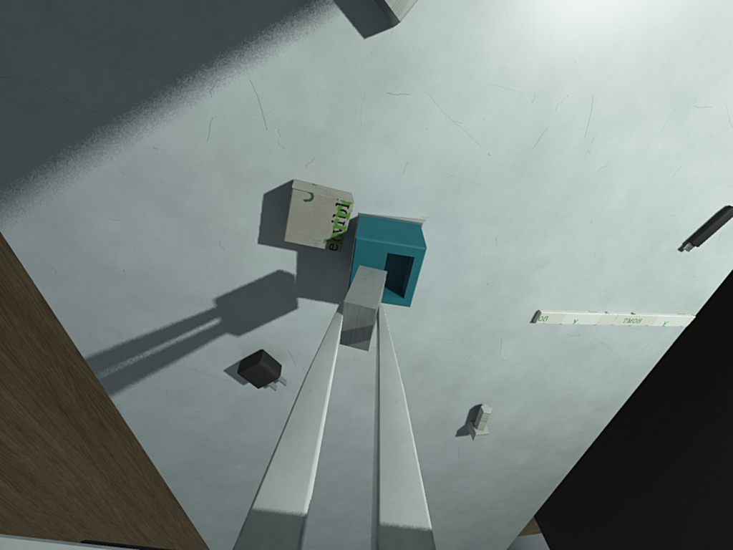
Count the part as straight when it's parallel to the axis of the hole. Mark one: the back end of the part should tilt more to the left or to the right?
right
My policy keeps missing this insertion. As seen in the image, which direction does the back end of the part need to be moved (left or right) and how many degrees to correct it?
Right, 9.6 degrees
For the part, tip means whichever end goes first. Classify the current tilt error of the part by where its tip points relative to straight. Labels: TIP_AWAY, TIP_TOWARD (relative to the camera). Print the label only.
TIP_TOWARD
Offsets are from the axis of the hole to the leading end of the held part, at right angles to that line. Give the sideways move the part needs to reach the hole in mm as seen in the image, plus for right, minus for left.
+18.0 mm
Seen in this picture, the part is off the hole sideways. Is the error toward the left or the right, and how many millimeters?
Toward the left, 18.0 mm
